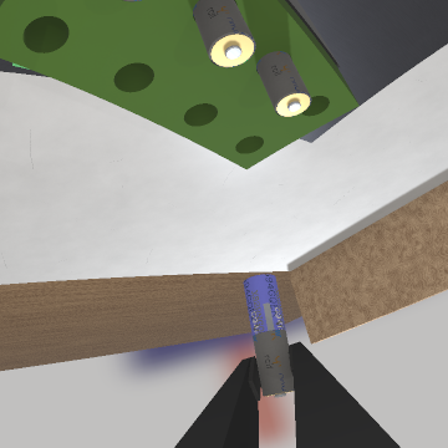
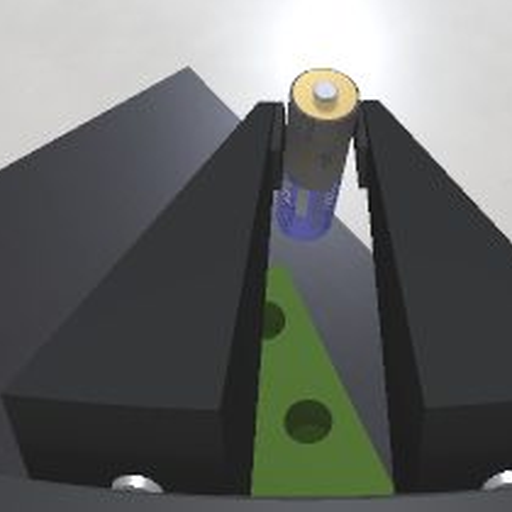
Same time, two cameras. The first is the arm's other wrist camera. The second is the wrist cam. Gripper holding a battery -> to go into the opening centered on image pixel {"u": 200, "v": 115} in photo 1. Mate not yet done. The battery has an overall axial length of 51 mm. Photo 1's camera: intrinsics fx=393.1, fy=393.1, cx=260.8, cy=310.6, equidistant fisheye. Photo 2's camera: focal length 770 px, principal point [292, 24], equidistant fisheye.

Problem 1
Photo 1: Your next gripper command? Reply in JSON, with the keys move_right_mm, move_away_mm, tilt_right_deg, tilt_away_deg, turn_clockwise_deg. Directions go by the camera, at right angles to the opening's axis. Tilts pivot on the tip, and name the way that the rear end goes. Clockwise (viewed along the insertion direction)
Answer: {"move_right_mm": -3.3, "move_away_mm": -31.4, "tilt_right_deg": 7, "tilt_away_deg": 2, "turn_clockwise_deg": 0}
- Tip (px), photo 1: [259, 279]
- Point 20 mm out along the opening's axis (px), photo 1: [211, 150]
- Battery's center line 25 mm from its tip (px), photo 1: [269, 335]
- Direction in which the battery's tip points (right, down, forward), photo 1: [-0.17, -0.96, 0.22]
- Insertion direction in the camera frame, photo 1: [-0.29, -0.94, 0.19]
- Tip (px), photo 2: [304, 217]
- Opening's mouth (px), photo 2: [308, 421]
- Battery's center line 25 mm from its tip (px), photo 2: [313, 162]
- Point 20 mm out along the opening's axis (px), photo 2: [306, 401]
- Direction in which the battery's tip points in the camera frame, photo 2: [-0.07, 0.69, 0.72]
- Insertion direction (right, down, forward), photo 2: [0.04, 0.73, 0.68]
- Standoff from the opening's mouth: 70 mm
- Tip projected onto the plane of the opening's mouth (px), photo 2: [308, 330]
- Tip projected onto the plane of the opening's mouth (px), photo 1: [219, 151]
